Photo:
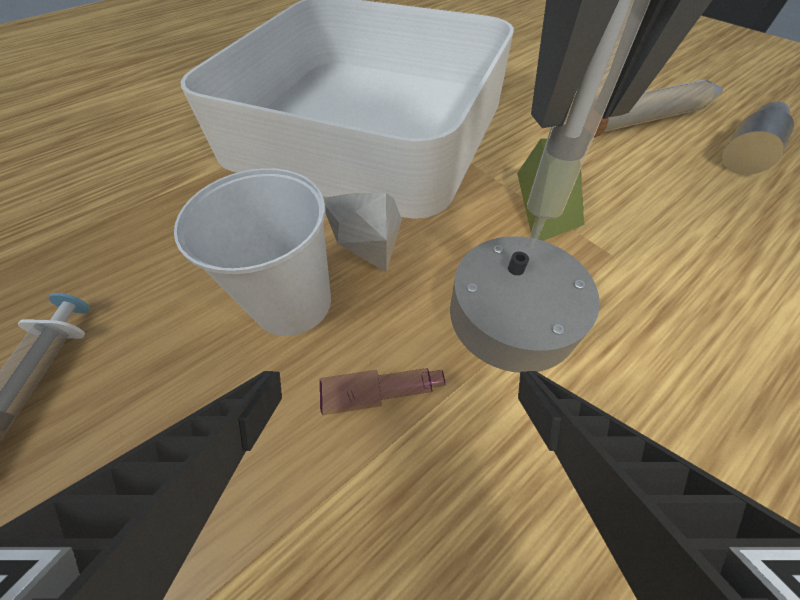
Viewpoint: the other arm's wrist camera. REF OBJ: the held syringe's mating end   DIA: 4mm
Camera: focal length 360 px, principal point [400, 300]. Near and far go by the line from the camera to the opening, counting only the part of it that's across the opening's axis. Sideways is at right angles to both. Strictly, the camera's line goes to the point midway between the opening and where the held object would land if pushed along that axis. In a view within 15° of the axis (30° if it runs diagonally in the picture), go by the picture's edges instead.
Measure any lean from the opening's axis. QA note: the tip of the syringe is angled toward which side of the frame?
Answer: Right
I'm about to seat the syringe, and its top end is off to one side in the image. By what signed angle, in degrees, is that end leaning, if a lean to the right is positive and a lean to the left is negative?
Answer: -2°
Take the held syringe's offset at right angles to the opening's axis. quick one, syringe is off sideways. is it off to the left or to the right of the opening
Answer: to the right
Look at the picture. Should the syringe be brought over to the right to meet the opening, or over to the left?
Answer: left
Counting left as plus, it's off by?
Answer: -2 mm
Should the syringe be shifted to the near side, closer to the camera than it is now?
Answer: Yes
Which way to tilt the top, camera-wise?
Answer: Toward the camera.
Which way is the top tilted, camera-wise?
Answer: Away from the camera.
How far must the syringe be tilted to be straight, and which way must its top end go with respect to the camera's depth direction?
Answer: 3 degrees, top end toward the camera
